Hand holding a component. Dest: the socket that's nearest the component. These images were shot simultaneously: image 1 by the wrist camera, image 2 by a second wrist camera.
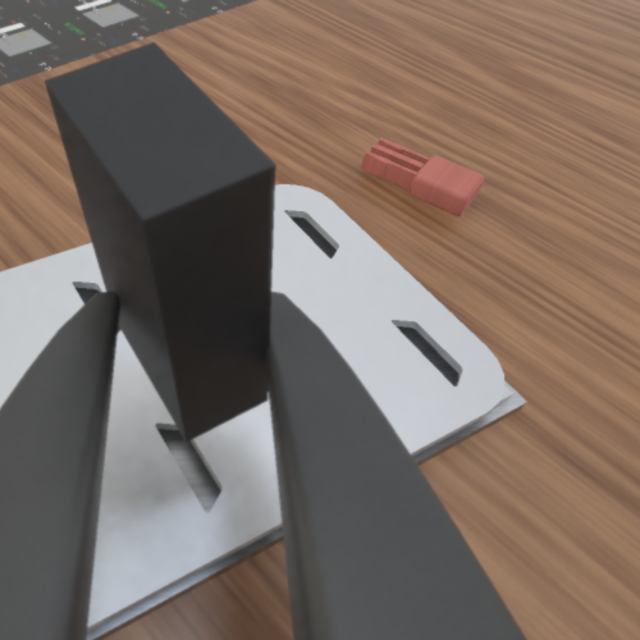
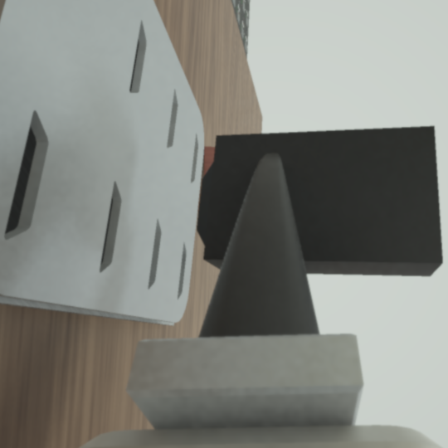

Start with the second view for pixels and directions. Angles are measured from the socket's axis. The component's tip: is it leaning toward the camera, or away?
away

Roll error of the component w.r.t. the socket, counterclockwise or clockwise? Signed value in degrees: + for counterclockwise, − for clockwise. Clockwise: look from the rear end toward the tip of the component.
-1

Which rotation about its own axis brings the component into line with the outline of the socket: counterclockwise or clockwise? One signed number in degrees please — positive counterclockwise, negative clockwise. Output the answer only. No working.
1

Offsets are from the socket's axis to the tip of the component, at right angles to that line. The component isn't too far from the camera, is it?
Yes, it is.

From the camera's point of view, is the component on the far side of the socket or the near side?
The far side
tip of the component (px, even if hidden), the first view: (188, 371)
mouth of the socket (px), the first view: (191, 461)
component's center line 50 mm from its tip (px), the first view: (164, 215)
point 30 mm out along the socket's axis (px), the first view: (196, 395)
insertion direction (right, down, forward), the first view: [-0.04, 0.65, 0.76]
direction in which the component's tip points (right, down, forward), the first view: [0.08, 0.60, 0.80]
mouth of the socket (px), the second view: (112, 228)
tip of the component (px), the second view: (201, 205)
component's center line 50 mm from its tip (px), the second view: (362, 204)
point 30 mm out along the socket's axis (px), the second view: (208, 231)
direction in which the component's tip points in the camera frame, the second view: [-0.98, 0.00, 0.19]
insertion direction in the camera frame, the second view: [-1.00, -0.04, 0.06]
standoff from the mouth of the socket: 26 mm
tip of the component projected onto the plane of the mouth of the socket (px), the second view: (120, 203)
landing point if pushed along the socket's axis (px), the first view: (185, 429)

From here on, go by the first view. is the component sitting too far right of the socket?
no

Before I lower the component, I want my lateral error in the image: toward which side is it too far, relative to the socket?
The left.
